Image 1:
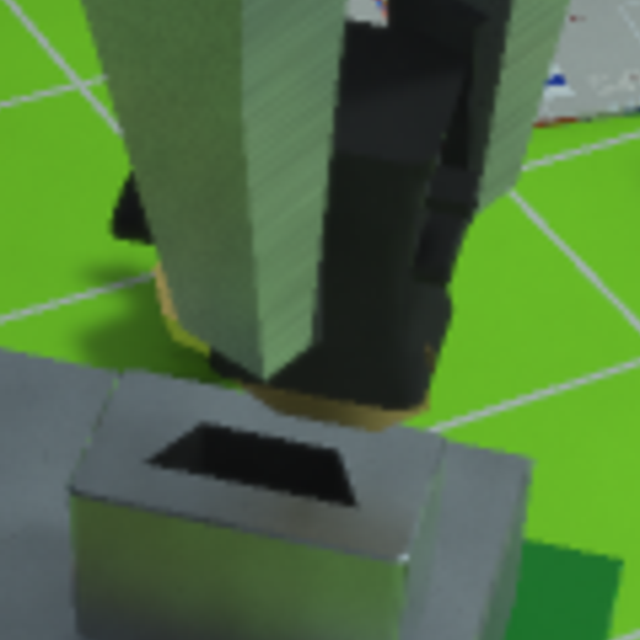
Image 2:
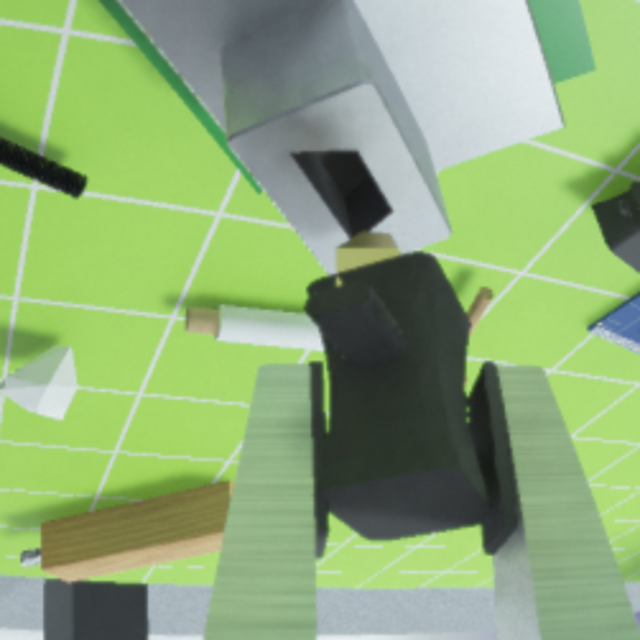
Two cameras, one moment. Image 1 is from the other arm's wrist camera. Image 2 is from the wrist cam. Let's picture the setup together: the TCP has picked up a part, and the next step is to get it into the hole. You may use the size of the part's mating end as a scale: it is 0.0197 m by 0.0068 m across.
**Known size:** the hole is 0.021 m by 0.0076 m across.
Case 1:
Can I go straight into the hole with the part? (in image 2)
No. Swing the part's rear end 4.7° right, pivoting on its tip. Move the part 3.2 mm left and 5.5 mm to the near side. Then push it straight in.
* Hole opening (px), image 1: [260, 460]
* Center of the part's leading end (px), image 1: [330, 411]
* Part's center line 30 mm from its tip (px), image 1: [335, 138]
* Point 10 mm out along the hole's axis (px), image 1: [262, 374]
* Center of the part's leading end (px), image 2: [386, 249]
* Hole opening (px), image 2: [349, 191]
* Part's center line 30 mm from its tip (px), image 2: [405, 464]
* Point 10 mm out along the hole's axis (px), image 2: [361, 251]
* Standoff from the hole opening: 6.0 mm
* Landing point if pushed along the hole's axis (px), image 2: [379, 214]
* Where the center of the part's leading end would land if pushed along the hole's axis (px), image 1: [328, 462]
